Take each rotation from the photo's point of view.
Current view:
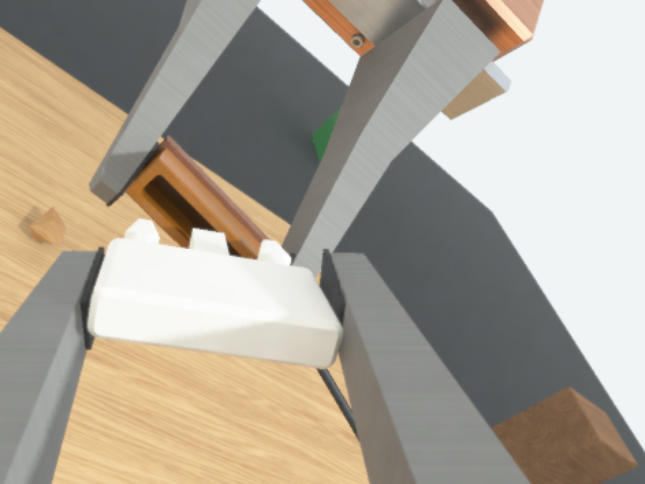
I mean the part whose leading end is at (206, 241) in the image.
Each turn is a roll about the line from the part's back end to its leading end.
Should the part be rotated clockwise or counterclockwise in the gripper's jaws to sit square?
counterclockwise
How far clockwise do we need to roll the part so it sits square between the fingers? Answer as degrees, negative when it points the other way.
-10
